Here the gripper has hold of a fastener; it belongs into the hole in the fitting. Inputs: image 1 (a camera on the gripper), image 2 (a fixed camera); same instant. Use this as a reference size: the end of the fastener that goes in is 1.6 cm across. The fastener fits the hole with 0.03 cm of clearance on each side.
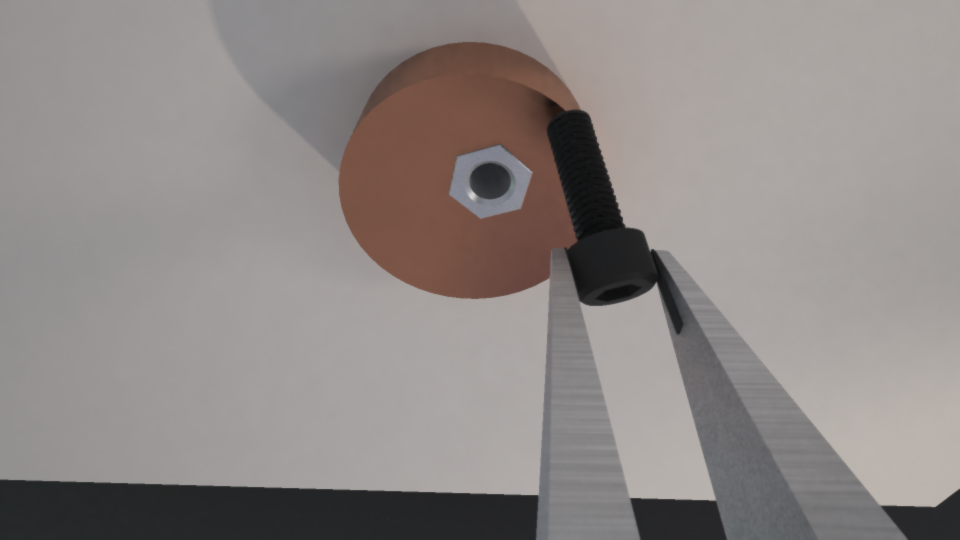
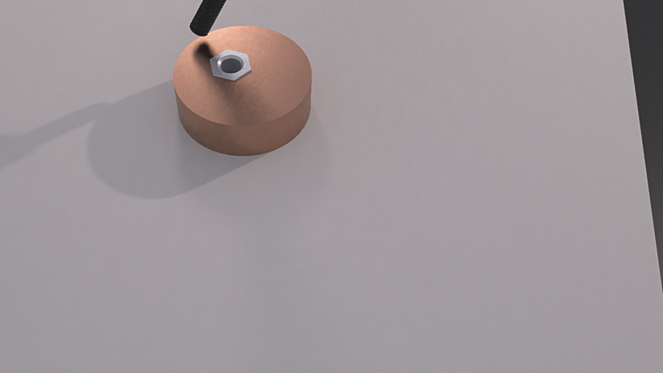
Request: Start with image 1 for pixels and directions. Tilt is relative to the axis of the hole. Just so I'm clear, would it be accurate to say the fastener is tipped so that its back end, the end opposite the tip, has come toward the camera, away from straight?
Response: No
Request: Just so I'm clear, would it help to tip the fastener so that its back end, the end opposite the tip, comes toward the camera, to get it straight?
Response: Yes
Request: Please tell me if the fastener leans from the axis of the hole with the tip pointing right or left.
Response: Left
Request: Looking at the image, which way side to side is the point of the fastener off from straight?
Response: Left
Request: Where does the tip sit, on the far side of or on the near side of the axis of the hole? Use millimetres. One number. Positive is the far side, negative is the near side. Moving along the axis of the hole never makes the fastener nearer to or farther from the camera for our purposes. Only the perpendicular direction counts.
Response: -24.4
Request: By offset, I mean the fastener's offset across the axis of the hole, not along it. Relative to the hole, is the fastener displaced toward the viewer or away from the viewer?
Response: Toward the viewer
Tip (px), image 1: (568, 123)
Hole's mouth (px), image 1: (490, 184)
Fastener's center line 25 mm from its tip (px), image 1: (586, 185)
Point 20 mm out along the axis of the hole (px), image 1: (490, 213)
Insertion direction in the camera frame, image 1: [0.00, -0.64, 0.77]
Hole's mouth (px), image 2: (230, 64)
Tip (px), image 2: (198, 30)
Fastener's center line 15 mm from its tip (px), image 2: (206, 15)
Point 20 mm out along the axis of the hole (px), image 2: (229, 45)
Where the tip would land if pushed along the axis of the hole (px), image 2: (199, 37)
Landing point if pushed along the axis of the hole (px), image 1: (565, 114)
